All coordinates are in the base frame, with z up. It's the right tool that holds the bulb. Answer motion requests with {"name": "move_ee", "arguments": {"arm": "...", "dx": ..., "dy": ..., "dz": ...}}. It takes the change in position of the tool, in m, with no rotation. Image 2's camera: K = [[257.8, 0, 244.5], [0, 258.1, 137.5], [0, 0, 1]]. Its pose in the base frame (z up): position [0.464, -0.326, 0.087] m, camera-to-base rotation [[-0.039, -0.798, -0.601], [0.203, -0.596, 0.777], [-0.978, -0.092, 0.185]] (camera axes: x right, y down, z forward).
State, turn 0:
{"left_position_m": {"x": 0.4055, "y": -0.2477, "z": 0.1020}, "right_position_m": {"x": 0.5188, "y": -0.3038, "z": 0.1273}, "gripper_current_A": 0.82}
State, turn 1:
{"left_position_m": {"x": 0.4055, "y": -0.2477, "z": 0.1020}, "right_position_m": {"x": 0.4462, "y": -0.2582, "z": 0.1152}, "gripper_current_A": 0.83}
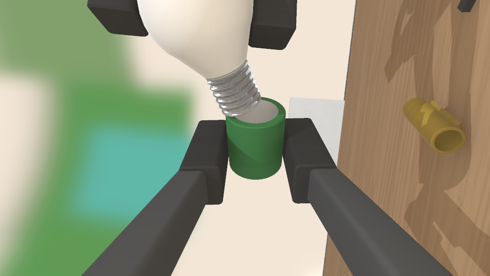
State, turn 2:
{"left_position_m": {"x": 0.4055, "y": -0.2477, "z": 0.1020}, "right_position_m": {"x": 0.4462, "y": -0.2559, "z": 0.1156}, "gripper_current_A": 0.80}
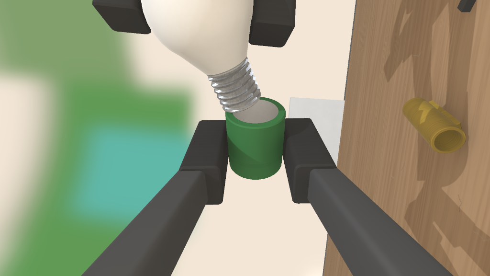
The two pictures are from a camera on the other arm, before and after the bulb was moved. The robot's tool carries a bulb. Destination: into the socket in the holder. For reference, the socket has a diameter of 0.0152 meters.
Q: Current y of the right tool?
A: -0.2559
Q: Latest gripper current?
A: 0.80 A
